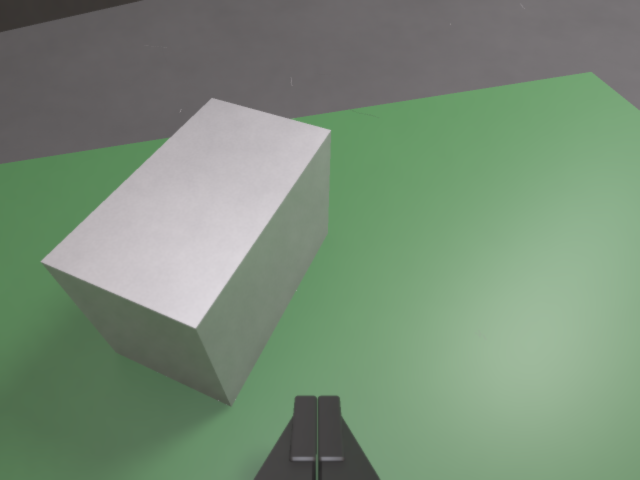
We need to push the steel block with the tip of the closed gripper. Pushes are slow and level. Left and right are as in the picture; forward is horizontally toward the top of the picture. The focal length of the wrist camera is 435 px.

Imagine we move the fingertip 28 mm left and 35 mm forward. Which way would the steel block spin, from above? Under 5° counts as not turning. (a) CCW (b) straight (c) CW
c

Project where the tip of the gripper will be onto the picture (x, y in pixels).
(233, 301)

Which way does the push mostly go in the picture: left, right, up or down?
up

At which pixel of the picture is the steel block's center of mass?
(221, 243)

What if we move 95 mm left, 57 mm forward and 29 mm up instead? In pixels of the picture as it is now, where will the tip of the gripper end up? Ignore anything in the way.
(14, 193)
